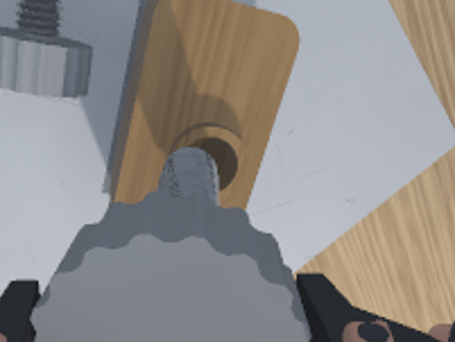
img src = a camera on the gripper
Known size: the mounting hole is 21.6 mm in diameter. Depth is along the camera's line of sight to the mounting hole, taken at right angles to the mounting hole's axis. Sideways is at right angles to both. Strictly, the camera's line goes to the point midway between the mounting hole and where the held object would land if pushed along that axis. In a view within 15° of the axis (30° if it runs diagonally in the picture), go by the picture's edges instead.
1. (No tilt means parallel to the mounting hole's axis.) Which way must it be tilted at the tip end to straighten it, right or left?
left
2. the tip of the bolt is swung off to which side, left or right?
right
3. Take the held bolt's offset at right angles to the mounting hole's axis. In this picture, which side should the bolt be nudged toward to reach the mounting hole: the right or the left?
It should be nudged toward the right.
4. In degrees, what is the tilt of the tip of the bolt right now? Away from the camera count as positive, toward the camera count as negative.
+4°
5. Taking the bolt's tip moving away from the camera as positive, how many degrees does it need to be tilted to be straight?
-4°
